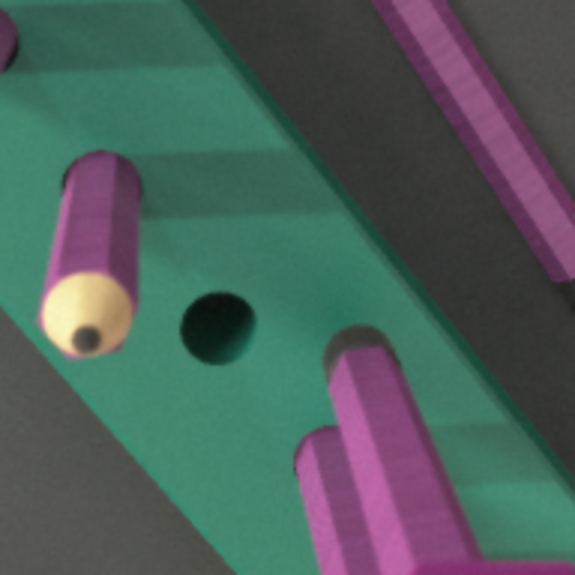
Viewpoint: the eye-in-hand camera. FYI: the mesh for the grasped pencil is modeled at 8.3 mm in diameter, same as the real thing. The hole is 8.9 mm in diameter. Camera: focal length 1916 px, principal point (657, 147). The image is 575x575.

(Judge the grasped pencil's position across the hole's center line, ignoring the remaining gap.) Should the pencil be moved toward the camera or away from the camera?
toward the camera

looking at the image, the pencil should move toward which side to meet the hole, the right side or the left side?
the left side

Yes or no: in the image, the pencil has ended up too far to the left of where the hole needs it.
No
